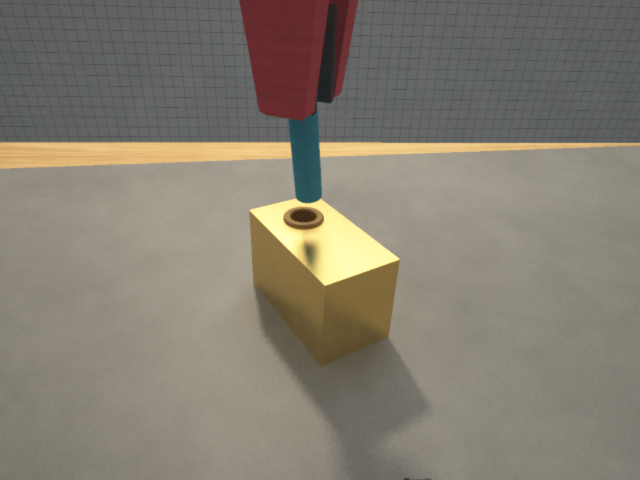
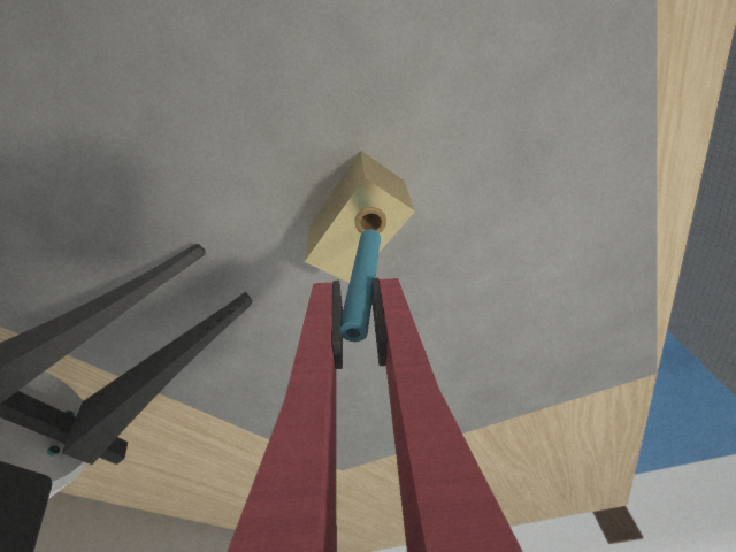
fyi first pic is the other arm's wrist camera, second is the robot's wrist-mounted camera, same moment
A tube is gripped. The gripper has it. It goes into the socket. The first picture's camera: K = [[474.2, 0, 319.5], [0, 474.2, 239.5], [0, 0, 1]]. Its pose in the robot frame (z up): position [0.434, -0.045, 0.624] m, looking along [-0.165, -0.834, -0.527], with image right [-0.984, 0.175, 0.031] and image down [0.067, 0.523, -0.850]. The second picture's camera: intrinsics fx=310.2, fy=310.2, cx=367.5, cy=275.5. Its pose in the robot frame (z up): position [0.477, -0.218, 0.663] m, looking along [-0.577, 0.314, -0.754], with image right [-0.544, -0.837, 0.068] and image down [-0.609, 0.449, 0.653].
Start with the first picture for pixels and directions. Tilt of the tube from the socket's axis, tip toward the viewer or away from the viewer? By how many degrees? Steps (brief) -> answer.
Tip at (308, 195)
20 mm back along its center line: (304, 142)
If it were straight, that would be at (310, 137)
The difference has a component of 3.6 px toward the viewer
At about 1.13 px/mm, that's 3.6 / 1.13 = 3.2 mm
Its back end leans asin(3.2 / 20) = 9° that way, so its tip points away from the viewer
Answer: 9° away
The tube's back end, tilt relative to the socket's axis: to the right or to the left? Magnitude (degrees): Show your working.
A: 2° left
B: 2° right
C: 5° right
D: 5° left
Tip at (308, 195)
20 mm back along its center line: (304, 142)
If it were straight, that would be at (310, 137)
The difference has a component of 5.2 px to the left
At about 3.25 px/mm, that's 5.2 / 3.25 = 1.6 mm
Its back end leans asin(1.6 / 20) = 5° that way, so its tip points to the right
Answer: D
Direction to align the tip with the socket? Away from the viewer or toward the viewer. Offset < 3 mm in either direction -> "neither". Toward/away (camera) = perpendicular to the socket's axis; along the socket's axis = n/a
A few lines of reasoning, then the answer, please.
The first picture: tip at (308, 195), socket at (303, 215)
The second picture: tip at (370, 238), socket at (370, 223)
Let g be the gap along the axis, d the offset away from the first picture's camera, and s the offset to the right in the first picture
s ≈ 1.7 mm
In the first picture it looks 6.6 mm out along the axis: 0.88 g + 0.48 d = 6.6
In the second picture it looks -1.1 mm across the axis (right is positive): 0.96 d + 0.28 s = -1.1
Solving: g = 8.4 mm, d = -1.6 mm
Answer: neither
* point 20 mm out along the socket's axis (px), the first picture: (304, 161)
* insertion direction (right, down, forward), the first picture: [-0.03, 0.85, 0.53]
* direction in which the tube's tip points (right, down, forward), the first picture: [0.05, 0.75, 0.65]
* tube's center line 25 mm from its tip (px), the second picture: (363, 276)
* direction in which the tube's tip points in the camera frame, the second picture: [0.11, -0.64, 0.76]
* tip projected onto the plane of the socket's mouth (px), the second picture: (369, 227)
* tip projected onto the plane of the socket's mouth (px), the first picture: (308, 217)
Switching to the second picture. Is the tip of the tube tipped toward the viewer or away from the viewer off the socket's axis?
away
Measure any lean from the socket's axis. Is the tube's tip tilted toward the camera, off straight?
No.
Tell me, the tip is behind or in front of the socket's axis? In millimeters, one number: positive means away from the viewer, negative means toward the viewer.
+2.1
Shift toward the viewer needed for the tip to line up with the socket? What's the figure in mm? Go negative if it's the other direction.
+2.1
